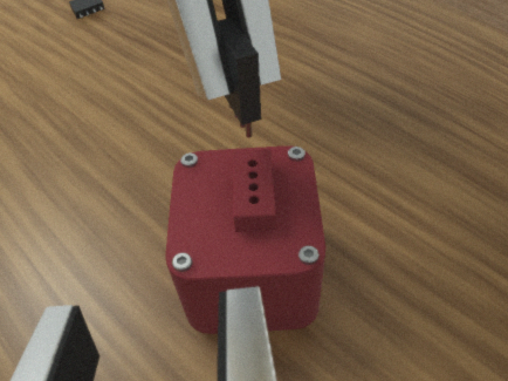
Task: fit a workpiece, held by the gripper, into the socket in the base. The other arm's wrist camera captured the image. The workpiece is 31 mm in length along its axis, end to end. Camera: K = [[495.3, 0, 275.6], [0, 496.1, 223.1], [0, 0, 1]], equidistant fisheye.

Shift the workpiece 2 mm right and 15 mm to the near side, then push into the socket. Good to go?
Not yet. Roll the workpiece 20° clockwise, as seen from its top. Then make that move, and slide it straight in.
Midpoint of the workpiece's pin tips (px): [240, 120]
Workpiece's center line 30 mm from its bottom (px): [233, 38]
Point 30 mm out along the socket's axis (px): [247, 104]
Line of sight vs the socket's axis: 42°
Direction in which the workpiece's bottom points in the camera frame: [0.01, 0.61, 0.80]
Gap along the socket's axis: 12 mm
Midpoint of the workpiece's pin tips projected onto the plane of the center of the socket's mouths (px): [242, 147]
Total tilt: 0°
